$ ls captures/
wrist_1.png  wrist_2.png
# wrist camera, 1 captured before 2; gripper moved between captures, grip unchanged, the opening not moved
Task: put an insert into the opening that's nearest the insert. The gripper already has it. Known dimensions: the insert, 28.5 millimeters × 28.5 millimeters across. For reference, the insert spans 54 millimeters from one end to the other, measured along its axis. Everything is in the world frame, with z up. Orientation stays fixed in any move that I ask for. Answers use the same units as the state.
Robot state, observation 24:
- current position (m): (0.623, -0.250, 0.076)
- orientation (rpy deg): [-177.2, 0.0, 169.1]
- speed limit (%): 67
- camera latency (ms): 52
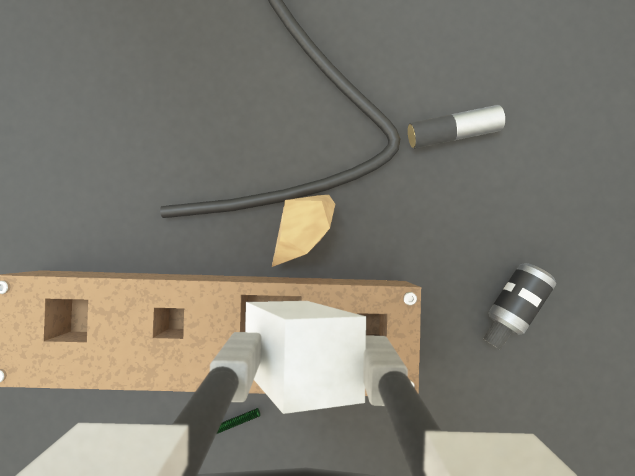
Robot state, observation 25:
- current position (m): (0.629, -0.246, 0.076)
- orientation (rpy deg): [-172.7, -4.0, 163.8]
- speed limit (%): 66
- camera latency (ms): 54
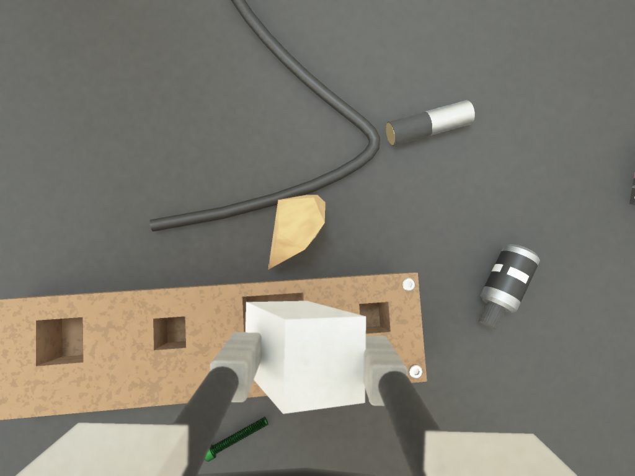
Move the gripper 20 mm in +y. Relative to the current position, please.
(0.000, 0.020, 0.000)
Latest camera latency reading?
54 ms
